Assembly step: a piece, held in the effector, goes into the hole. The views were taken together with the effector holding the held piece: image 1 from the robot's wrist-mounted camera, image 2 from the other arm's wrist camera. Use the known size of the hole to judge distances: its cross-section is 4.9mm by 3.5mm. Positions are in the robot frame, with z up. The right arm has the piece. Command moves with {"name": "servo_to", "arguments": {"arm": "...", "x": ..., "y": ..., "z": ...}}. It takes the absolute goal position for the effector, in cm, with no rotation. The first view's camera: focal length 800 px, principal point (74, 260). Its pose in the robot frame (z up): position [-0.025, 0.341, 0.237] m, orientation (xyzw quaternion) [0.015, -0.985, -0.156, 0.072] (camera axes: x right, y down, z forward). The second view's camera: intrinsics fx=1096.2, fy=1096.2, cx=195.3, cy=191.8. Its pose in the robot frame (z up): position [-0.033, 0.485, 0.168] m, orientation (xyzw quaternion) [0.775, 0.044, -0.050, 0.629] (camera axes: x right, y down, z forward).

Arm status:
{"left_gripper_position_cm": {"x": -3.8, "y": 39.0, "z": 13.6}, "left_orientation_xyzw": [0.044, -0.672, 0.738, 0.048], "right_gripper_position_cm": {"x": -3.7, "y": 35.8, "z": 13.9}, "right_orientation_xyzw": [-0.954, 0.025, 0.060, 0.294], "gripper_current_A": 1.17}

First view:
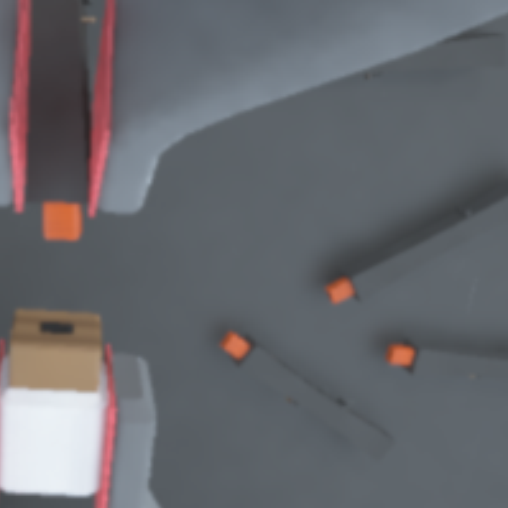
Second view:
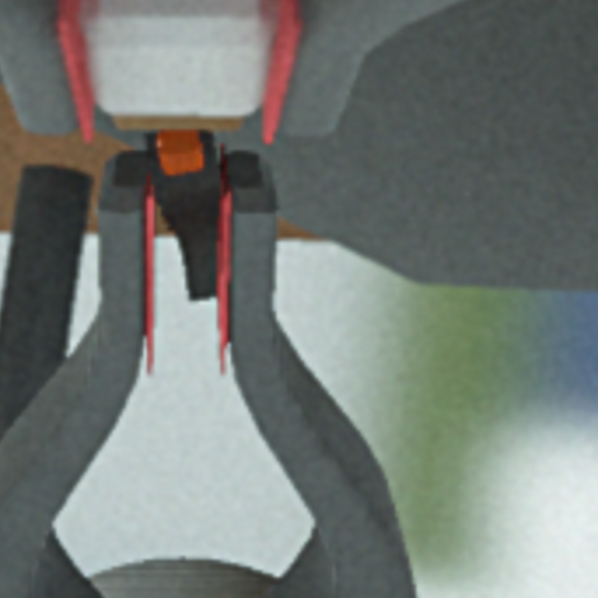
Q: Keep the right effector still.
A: {"name": "servo_to", "arguments": {"arm": "right", "x": -3.7, "y": 35.8, "z": 13.9}}
